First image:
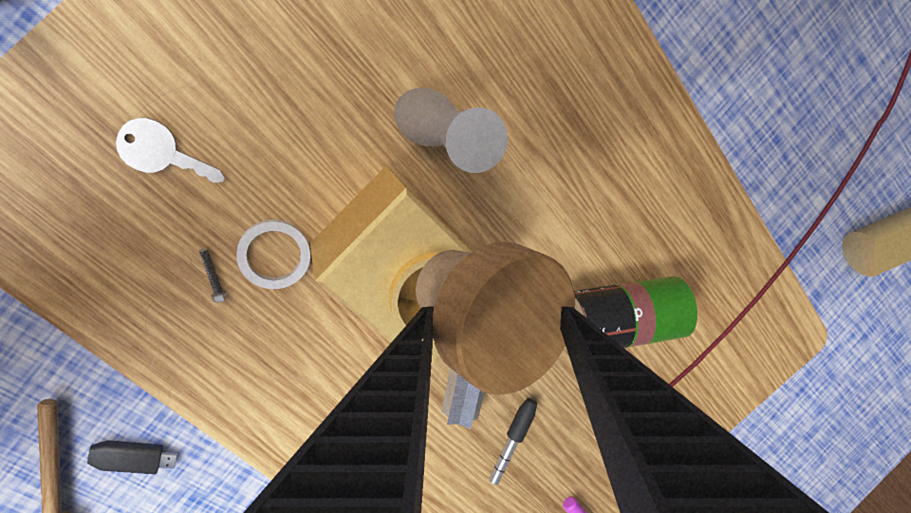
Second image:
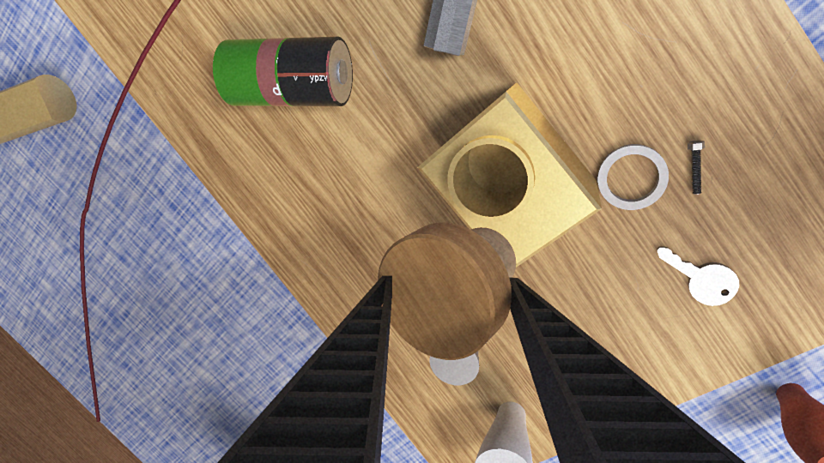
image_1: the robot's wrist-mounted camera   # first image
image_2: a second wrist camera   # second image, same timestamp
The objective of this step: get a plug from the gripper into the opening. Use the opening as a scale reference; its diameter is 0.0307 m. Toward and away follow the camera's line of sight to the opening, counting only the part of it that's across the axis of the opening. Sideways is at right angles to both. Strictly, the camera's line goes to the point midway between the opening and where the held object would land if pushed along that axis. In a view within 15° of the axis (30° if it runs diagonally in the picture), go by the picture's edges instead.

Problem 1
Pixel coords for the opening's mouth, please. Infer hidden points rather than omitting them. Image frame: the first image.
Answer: (436, 300)
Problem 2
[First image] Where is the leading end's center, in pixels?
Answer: (447, 284)
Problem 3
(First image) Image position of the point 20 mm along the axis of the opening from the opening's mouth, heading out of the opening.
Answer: (449, 321)
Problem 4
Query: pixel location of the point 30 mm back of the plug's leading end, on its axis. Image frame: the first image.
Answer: (501, 315)
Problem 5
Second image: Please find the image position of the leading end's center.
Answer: (485, 258)
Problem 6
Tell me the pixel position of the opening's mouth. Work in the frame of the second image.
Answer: (489, 181)
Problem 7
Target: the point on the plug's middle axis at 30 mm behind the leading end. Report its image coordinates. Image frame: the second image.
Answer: (445, 288)
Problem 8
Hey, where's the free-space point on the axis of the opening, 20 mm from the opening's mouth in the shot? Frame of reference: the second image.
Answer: (482, 193)
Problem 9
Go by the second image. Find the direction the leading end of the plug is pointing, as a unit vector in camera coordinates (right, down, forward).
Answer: [0.54, -0.29, 0.79]
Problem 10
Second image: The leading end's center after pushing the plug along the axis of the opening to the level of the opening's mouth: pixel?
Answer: (497, 228)
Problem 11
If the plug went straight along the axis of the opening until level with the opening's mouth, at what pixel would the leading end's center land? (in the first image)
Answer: (424, 252)
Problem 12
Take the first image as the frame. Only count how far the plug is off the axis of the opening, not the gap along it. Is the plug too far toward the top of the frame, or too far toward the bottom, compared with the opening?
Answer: Too far toward the top
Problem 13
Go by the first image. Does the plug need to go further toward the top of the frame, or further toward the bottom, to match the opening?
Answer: Further toward the bottom
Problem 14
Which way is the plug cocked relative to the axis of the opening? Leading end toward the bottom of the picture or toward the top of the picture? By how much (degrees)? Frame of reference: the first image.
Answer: down, 1 degree
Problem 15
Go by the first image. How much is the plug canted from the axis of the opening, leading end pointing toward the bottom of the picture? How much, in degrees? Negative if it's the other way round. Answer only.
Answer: 1
